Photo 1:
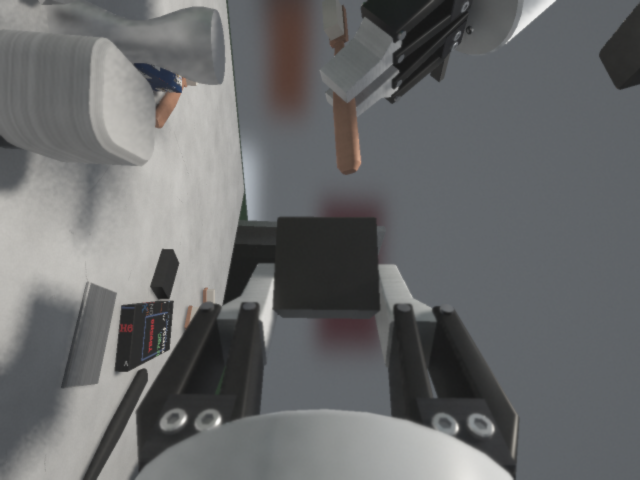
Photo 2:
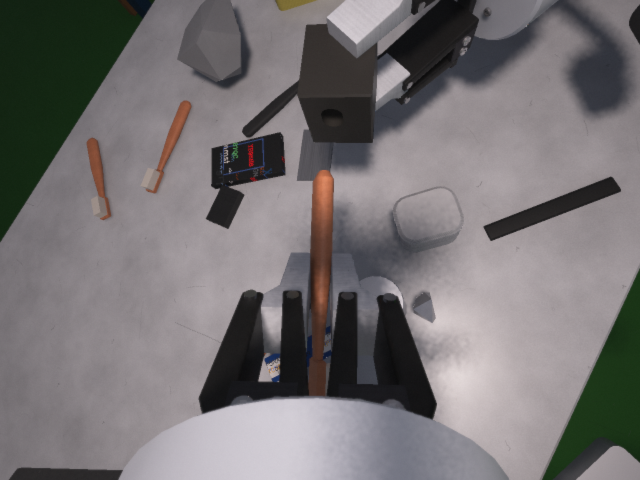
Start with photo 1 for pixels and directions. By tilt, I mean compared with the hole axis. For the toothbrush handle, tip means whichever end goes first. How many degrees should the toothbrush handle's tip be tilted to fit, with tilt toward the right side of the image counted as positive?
-3°
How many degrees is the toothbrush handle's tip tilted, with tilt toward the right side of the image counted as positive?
3°
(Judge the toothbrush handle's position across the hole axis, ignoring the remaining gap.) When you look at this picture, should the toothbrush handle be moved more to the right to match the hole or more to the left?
left
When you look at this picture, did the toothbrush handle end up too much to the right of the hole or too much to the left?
right
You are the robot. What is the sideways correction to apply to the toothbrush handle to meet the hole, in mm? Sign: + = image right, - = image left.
-7.6 mm
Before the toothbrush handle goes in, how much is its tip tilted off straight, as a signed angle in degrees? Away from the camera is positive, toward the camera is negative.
+3°
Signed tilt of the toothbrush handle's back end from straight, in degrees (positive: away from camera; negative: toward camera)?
-3°
